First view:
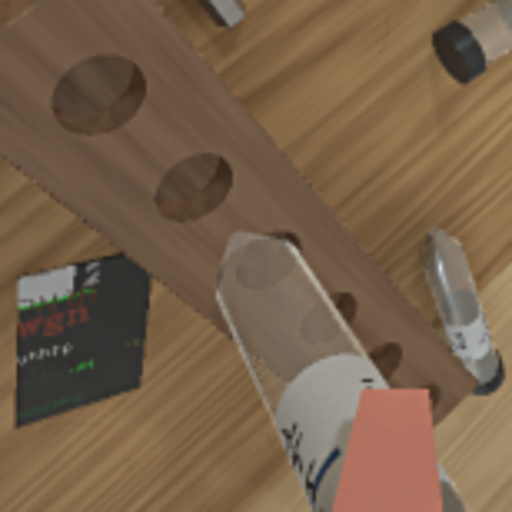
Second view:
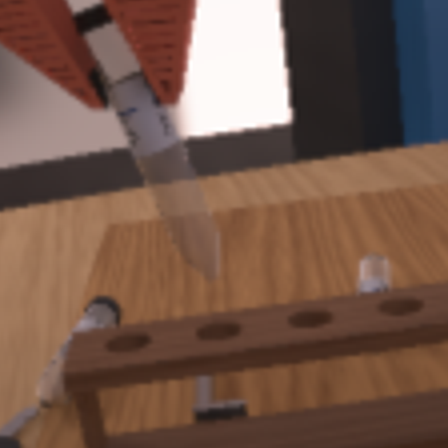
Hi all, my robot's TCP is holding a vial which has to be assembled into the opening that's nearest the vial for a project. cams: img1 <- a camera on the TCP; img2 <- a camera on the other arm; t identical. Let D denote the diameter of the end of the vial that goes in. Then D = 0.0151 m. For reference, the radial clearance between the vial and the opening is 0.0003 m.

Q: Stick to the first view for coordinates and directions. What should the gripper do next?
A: Swing the vial's rear end 3 degrees to the right and 15 degrees further from the camera, pivoting on its tip. Shift the vial 1.2 mm to the left. Then push it straight in.
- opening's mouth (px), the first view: (195, 188)
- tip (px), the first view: (239, 240)
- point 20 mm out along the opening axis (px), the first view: (237, 251)
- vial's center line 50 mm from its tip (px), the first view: (339, 420)
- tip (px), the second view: (213, 278)
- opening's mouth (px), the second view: (219, 330)
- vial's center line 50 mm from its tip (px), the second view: (152, 137)
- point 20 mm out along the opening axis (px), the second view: (211, 273)
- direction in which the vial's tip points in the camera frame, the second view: [0.35, 0.86, 0.37]
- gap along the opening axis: 17.9 mm
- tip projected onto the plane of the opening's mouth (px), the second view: (220, 329)
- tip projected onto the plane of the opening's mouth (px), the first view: (201, 185)
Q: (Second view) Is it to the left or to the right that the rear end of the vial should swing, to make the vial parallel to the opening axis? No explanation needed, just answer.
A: right
